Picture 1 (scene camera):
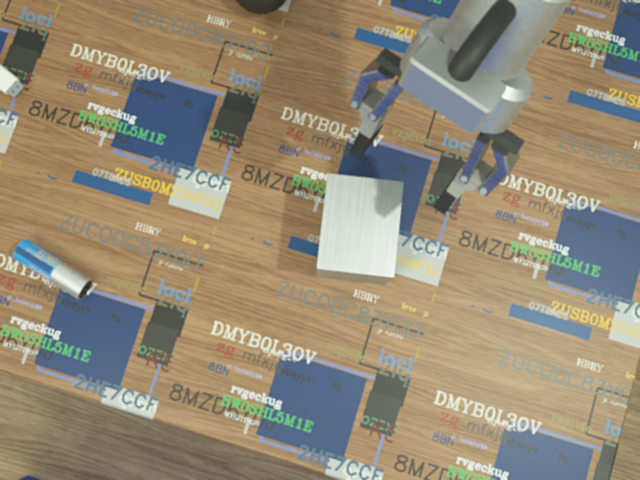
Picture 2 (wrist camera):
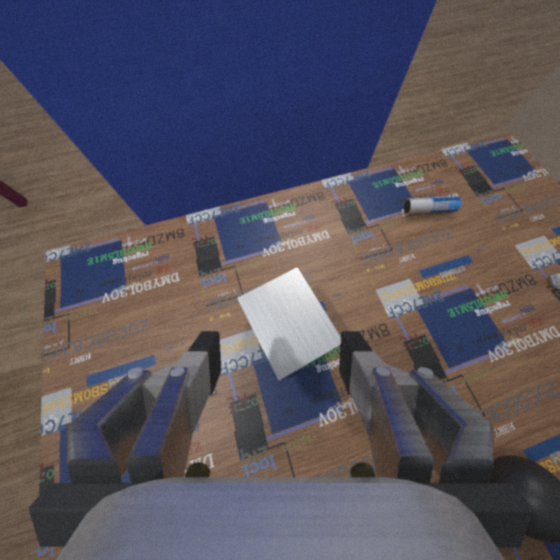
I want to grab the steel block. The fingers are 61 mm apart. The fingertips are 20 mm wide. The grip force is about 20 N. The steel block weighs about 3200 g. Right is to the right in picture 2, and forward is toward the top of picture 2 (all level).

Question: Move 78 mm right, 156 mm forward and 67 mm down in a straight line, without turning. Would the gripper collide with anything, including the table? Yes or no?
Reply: No
